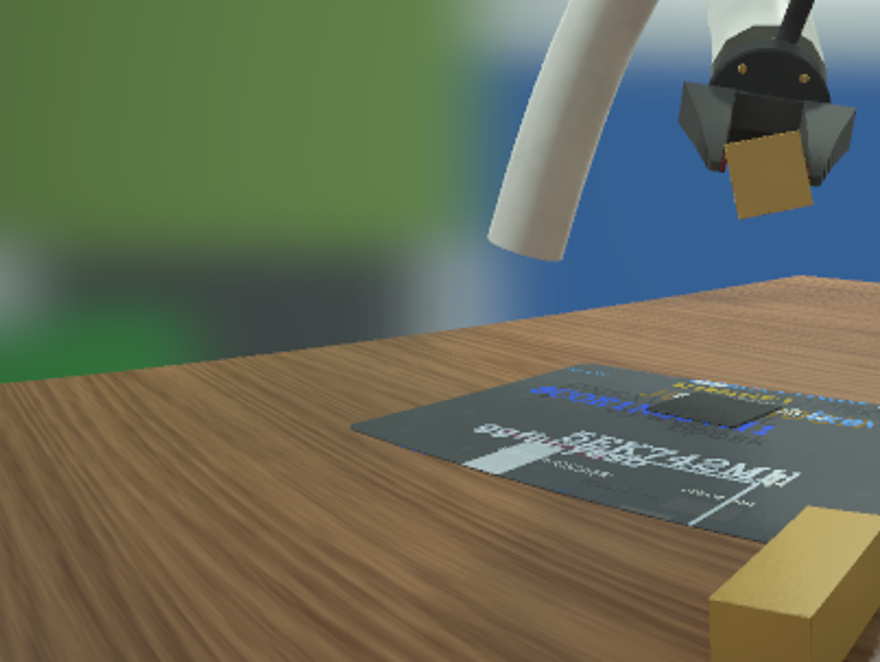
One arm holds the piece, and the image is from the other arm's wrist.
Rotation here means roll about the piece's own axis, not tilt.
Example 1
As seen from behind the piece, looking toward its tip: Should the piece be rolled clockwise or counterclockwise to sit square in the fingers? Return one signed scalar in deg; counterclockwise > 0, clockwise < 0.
+20
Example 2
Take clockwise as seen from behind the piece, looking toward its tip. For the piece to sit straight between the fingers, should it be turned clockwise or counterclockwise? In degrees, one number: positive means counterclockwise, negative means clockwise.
+20
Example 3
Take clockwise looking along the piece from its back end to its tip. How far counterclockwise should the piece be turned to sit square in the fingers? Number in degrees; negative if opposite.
+20
